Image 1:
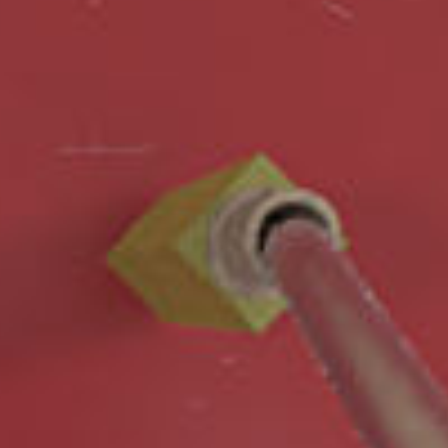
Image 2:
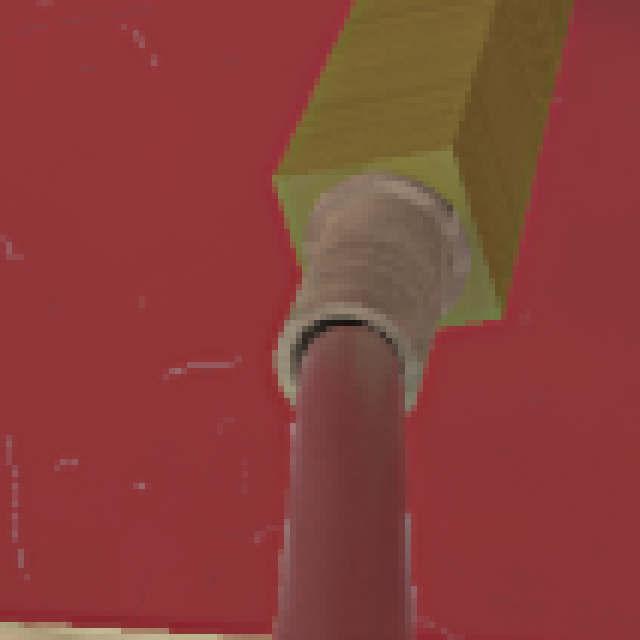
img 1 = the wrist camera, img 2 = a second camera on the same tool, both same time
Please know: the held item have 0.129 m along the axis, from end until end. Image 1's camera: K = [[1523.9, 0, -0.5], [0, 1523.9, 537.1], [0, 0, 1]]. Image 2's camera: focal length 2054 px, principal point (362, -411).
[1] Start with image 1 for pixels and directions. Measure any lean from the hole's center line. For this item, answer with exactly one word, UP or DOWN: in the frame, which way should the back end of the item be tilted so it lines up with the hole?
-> UP

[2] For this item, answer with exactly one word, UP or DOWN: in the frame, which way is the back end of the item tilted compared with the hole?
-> DOWN

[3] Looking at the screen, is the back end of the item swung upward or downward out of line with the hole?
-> downward

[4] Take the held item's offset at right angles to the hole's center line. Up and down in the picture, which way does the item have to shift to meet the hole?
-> Up

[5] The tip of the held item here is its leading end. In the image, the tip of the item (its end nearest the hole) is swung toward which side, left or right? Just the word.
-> right
